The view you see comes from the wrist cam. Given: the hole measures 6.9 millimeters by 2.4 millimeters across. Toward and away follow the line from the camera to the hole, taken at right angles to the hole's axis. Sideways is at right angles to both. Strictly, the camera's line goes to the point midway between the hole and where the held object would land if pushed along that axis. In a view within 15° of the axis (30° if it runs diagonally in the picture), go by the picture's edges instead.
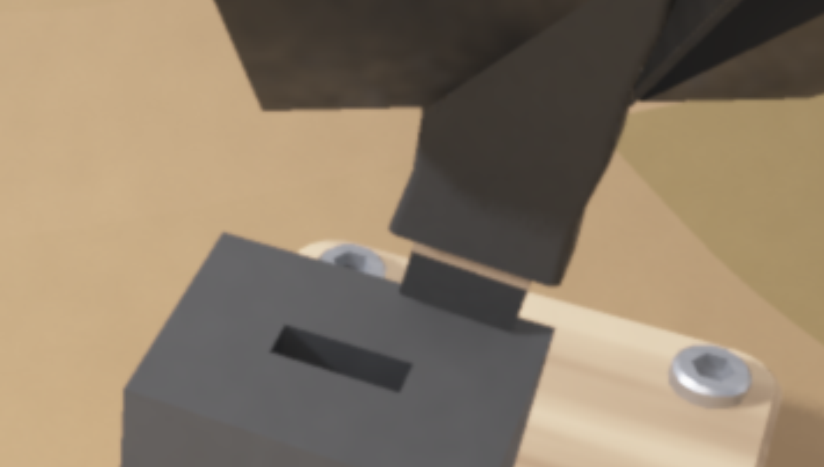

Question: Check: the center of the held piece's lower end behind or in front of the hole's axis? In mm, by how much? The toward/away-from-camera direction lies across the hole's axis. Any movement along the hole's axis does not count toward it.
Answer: 5.3 mm behind
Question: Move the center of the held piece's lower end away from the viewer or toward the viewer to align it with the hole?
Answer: Toward
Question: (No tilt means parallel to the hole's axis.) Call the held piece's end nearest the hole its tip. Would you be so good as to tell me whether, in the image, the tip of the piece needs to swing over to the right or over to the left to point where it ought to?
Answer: It needs to swing 4° over to the right.
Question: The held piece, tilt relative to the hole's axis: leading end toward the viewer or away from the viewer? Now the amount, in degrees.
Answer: 1 degree away
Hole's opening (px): (340, 357)
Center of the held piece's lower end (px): (457, 305)
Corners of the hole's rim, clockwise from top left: (284, 324), (413, 363), (399, 393), (269, 352)
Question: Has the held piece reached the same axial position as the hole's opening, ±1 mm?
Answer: Yes
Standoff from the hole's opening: 0.4 mm
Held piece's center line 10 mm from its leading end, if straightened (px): (493, 156)
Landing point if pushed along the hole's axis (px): (456, 310)
